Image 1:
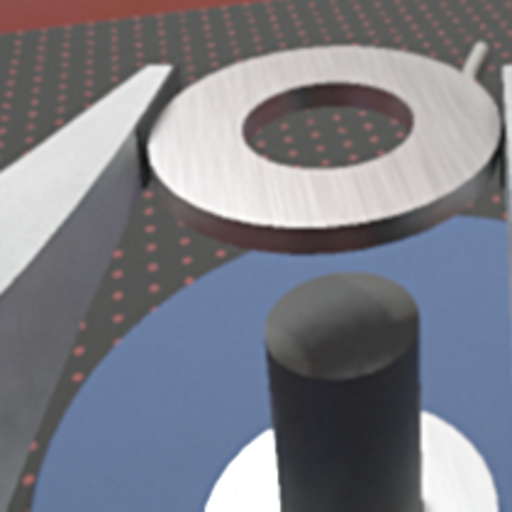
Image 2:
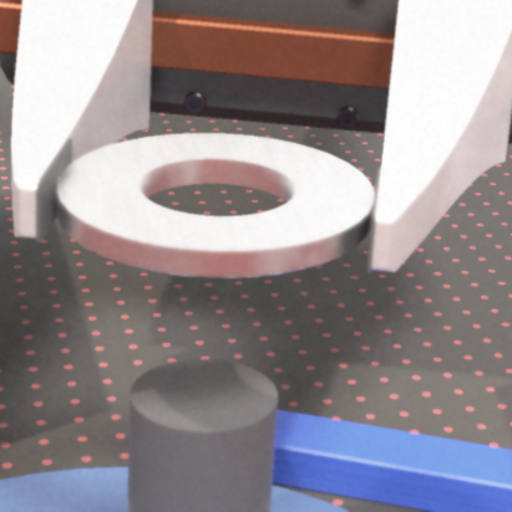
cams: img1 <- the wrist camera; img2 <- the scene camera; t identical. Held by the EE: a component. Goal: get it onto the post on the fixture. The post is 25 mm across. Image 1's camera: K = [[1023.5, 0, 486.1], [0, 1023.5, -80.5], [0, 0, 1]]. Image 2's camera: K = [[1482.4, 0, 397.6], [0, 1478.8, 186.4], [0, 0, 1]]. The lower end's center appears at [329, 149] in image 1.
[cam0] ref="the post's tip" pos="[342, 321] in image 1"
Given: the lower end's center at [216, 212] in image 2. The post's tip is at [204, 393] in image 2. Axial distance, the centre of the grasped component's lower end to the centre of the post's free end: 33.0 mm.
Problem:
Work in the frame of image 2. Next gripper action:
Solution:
Move the component 0.6 mm left and 1.7 mm to the near side. Then slide it straight on.
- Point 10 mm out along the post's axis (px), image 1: [340, 269]
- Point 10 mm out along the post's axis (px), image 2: [206, 341]
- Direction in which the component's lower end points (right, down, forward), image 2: [-0.08, 0.93, 0.36]
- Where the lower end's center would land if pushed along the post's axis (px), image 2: [208, 389]
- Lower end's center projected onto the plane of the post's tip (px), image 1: [338, 329]
